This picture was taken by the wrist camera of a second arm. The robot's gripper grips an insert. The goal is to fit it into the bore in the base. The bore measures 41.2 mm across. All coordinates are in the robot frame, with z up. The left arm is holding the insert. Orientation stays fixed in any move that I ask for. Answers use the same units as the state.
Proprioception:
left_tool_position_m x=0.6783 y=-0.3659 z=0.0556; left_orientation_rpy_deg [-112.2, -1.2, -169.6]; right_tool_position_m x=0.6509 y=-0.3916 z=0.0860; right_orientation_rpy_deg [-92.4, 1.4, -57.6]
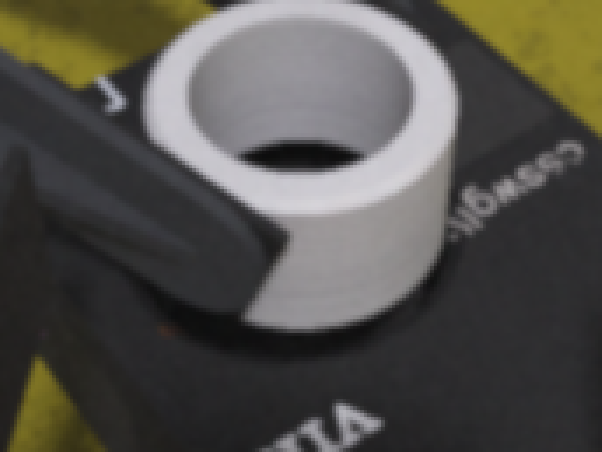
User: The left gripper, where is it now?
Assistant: x=0.6783 y=-0.3659 z=0.0556
